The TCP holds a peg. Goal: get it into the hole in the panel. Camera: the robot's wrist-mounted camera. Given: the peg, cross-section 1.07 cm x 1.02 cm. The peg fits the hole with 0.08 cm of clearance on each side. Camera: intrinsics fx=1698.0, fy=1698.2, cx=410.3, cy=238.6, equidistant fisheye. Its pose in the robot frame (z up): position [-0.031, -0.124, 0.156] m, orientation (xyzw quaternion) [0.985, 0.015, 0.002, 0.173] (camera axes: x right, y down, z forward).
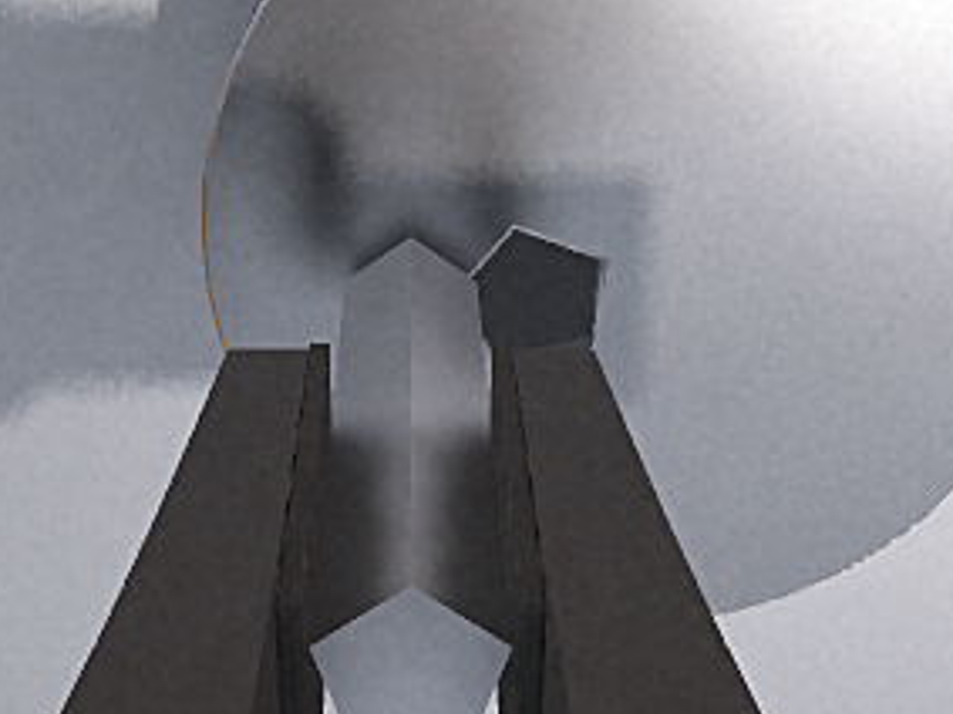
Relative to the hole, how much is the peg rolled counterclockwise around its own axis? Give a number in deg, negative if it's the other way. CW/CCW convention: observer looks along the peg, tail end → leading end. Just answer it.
-15
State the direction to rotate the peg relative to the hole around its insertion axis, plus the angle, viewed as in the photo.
counterclockwise, 15°
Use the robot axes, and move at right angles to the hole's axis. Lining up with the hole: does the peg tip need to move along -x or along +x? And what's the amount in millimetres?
10.2 mm +x
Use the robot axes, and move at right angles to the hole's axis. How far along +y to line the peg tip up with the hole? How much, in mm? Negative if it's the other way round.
-0.7
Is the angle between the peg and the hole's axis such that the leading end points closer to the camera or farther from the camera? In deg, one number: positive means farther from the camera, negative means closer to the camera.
0
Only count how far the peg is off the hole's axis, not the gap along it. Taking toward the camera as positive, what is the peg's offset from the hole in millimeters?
2.0 mm
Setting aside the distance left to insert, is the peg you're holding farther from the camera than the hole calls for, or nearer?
Nearer
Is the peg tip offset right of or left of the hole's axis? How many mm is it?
10.1 mm left
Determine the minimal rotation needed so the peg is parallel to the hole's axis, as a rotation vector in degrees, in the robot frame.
[0, 0, 0]
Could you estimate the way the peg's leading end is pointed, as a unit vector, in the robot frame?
[0.00, 0.00, -1.00]
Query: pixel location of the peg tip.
[410, 301]
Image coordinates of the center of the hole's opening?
[534, 302]
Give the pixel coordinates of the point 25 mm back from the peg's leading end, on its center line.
[410, 440]
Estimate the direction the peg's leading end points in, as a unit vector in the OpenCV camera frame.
[0.00, -0.34, 0.94]
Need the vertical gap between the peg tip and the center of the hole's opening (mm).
2.3
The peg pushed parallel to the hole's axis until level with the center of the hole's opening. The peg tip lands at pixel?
[410, 291]
